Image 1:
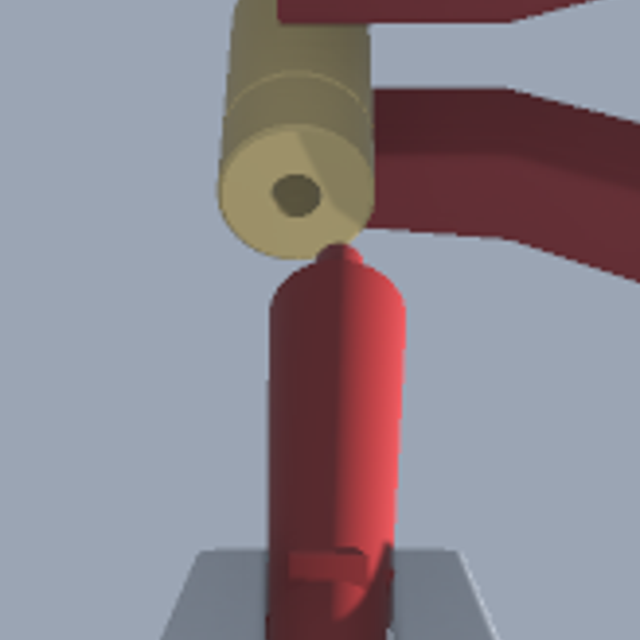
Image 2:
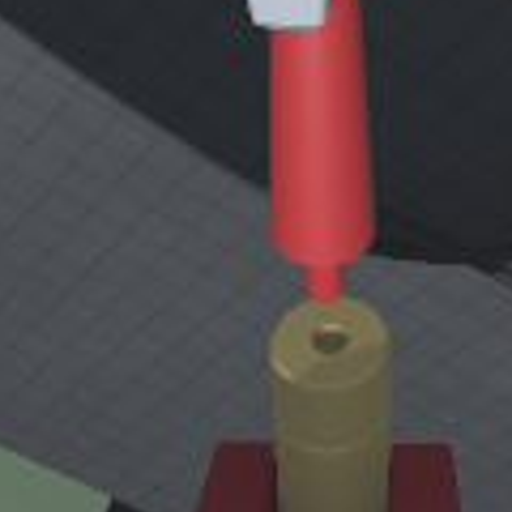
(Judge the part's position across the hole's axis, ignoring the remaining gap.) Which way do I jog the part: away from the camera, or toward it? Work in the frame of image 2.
away
